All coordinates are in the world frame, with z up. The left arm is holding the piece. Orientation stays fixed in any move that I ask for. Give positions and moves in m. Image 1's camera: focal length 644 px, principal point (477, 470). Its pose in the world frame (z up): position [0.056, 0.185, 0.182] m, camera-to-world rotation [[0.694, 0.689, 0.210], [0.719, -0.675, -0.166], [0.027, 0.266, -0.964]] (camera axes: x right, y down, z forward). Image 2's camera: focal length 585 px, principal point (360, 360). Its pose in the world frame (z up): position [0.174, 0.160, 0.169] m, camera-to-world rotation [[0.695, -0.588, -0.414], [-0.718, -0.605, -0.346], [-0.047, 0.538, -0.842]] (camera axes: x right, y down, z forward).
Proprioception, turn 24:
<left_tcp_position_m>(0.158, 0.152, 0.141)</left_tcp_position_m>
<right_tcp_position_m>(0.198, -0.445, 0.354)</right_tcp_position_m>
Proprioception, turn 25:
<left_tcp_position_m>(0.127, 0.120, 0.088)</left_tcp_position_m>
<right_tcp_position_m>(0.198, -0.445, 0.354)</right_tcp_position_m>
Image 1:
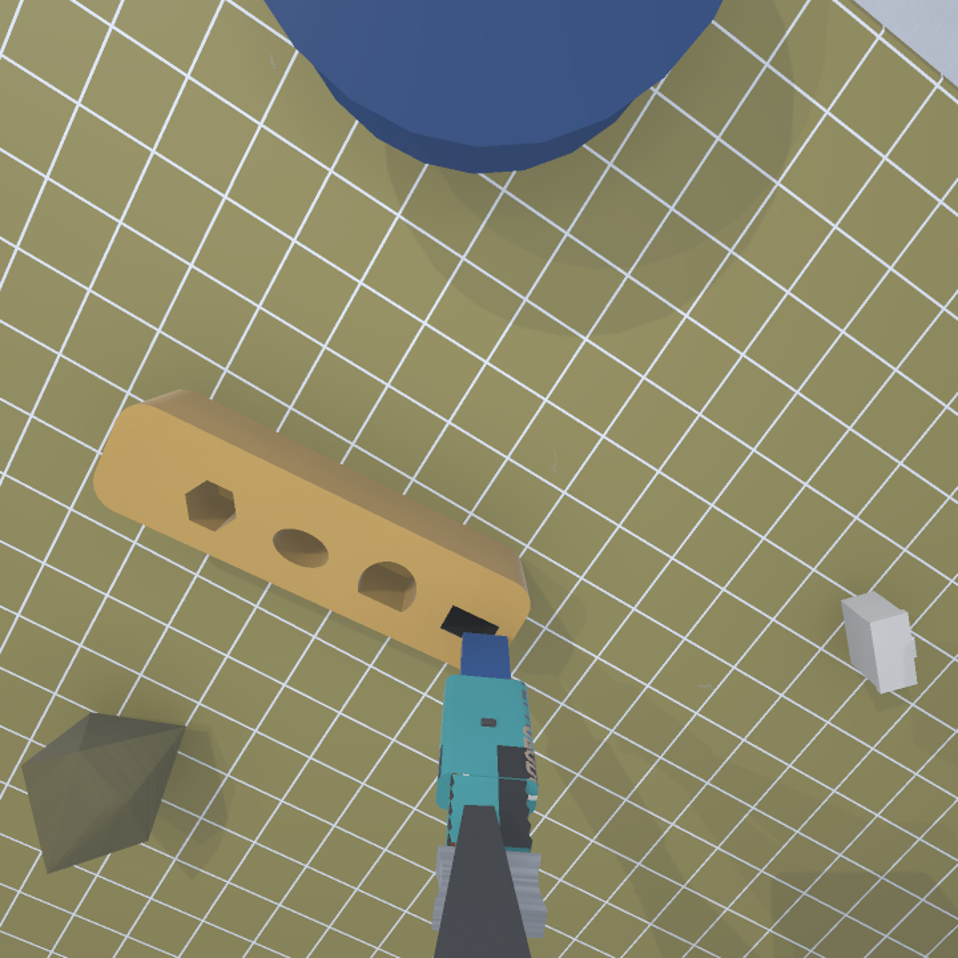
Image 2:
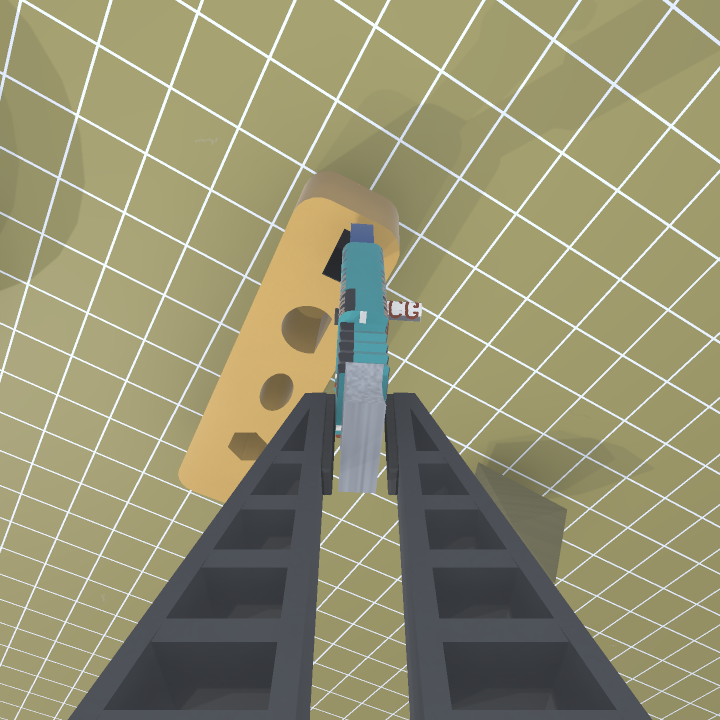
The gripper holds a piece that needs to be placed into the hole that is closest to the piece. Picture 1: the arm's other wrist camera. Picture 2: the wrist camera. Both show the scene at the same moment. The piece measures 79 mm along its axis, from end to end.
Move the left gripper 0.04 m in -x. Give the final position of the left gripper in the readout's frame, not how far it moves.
(0.087, 0.120, 0.088)

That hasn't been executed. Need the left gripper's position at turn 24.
(0.158, 0.152, 0.141)
